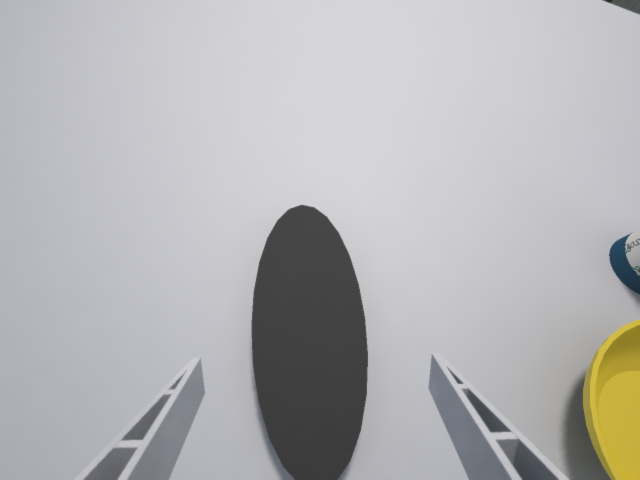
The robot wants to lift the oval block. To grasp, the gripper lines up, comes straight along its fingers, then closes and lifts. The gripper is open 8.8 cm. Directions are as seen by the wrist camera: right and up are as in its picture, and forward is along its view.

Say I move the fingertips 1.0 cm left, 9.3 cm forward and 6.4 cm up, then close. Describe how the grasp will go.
The fingers miss it, and close on air.

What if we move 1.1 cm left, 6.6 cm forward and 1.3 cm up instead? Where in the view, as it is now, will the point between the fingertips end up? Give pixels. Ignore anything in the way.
(299, 304)

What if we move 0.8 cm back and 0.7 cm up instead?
(317, 363)

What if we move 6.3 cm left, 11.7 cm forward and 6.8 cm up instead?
(234, 217)

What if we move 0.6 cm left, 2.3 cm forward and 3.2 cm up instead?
(303, 283)

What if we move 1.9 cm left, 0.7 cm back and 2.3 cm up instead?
(266, 317)

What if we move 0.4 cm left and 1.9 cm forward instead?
(308, 356)

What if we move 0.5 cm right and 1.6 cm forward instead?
(329, 358)

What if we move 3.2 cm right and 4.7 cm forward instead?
(378, 336)
